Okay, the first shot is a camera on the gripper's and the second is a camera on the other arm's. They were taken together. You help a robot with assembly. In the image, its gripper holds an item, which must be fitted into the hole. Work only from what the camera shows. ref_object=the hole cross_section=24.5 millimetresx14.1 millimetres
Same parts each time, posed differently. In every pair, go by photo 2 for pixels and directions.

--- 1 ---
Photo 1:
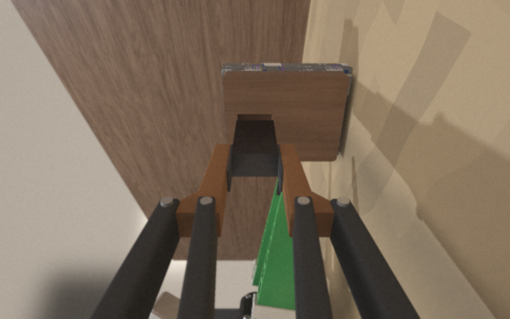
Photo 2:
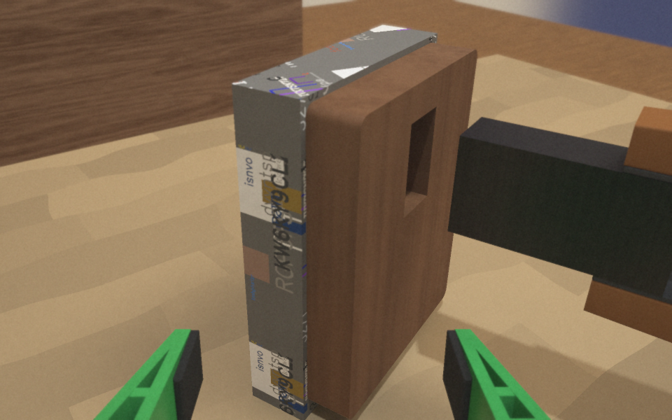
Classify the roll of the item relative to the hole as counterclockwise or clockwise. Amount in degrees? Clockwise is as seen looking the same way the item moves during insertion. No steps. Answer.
0°
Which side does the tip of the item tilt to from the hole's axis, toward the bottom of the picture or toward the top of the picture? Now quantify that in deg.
0°
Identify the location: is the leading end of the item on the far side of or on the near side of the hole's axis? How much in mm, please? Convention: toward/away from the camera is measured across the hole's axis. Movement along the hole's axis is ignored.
0.0 mm
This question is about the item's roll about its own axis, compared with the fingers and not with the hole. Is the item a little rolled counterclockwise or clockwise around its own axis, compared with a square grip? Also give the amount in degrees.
0°
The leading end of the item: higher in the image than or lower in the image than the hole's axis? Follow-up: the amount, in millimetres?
0.0 mm
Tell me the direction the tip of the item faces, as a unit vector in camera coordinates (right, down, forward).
[-0.85, -0.27, 0.45]

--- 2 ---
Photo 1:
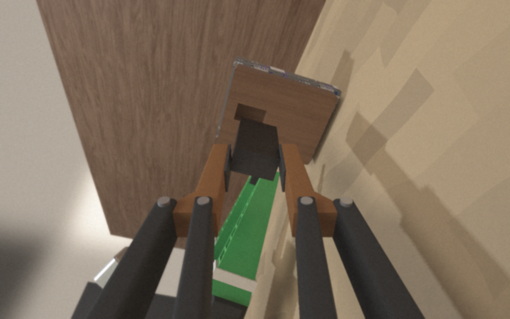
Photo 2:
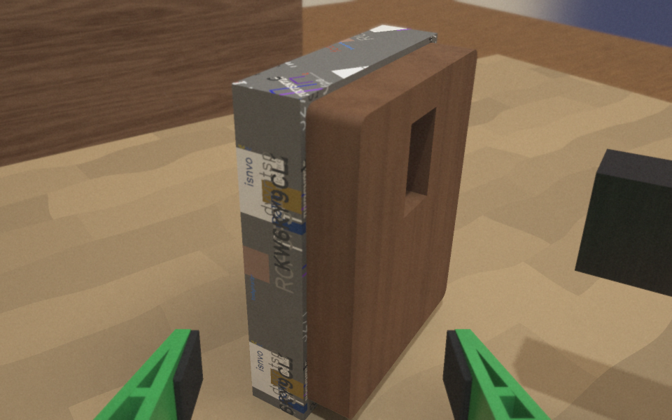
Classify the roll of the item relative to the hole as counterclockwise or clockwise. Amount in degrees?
1° counterclockwise
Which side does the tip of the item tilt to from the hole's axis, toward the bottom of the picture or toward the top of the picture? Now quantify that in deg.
2° down
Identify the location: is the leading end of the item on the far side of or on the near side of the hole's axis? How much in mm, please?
5.4 mm to the far side
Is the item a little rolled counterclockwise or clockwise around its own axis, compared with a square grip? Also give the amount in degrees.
15° clockwise
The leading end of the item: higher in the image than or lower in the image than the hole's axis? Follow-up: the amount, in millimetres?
0.7 mm lower
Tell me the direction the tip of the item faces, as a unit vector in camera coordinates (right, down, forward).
[-0.87, -0.24, 0.44]

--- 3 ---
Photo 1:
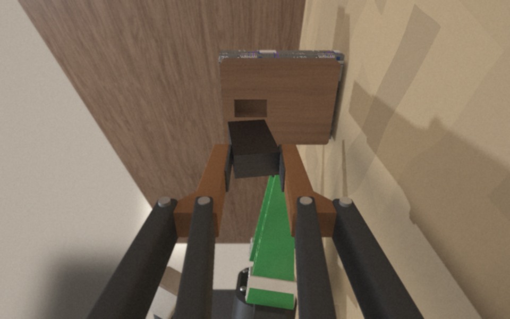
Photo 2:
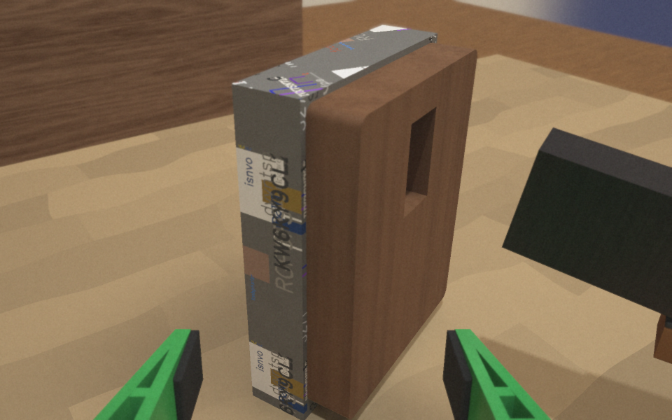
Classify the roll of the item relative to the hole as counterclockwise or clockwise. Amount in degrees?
0°
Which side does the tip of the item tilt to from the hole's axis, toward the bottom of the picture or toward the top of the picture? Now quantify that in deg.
7° up
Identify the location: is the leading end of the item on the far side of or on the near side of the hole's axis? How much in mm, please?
5.0 mm to the near side
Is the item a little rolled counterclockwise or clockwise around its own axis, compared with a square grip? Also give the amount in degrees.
0°
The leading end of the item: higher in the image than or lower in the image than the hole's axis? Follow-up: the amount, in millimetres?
0.5 mm higher
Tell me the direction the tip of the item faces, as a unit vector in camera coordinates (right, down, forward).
[-0.86, -0.38, 0.33]

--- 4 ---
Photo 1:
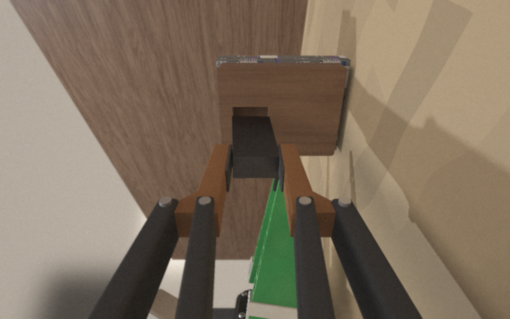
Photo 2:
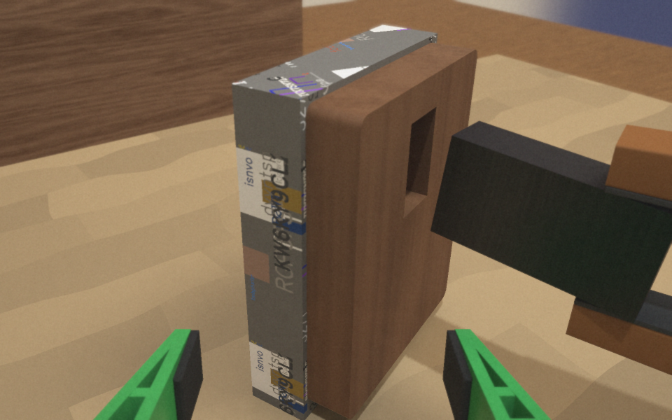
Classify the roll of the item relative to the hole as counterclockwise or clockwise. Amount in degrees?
3° clockwise
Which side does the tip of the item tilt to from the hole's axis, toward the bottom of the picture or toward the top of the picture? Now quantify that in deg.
7° up
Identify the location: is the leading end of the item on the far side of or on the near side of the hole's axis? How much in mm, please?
2.2 mm to the near side
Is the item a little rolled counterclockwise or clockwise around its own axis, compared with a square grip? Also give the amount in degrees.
3° clockwise
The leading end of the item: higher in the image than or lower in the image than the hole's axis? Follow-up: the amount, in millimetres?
1.0 mm lower
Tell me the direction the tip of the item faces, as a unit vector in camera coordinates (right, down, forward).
[-0.79, -0.38, 0.48]

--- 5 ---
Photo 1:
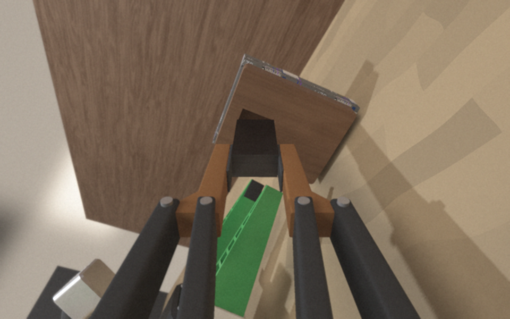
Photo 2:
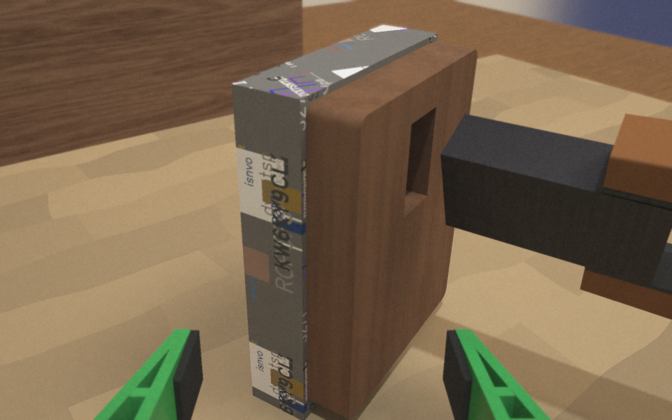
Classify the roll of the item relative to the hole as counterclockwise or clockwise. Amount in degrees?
22° counterclockwise
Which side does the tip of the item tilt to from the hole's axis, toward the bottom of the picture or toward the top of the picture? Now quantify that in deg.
0°
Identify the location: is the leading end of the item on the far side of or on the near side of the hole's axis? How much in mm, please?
0.0 mm
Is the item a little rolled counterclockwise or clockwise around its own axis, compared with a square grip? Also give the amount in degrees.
0°
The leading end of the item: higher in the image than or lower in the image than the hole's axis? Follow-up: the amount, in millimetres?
0.1 mm higher
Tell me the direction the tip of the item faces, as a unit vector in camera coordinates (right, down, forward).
[-0.85, -0.27, 0.45]

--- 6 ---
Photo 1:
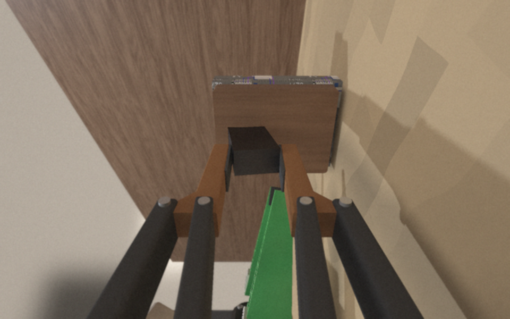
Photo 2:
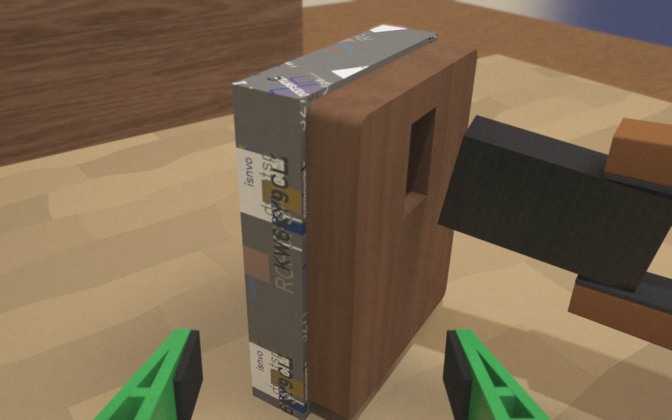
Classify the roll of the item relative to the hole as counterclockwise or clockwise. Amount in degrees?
0°
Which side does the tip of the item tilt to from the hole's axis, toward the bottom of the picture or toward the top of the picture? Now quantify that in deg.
4° up
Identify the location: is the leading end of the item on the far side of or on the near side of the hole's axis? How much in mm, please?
3.4 mm to the far side
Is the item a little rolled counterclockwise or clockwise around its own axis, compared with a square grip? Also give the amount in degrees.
1° counterclockwise
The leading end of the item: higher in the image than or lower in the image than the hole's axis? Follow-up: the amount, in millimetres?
0.6 mm higher
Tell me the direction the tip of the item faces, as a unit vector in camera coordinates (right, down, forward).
[-0.91, -0.33, 0.26]
